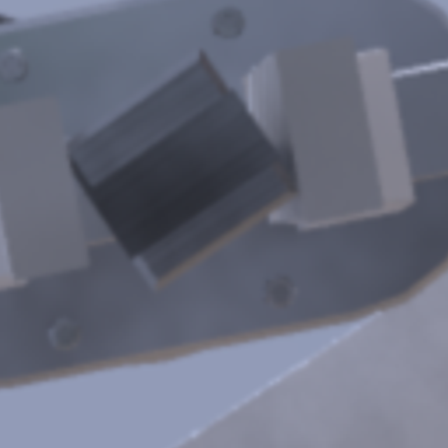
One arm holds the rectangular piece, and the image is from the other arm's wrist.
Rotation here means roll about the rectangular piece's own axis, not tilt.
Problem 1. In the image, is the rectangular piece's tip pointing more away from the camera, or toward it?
Toward

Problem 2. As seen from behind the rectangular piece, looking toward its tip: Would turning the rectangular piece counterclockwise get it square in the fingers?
Yes

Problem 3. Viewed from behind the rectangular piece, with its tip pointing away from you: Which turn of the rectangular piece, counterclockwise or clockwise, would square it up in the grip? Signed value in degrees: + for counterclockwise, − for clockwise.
24

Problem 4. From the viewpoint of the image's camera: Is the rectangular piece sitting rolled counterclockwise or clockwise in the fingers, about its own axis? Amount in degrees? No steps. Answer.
Counterclockwise, 24°
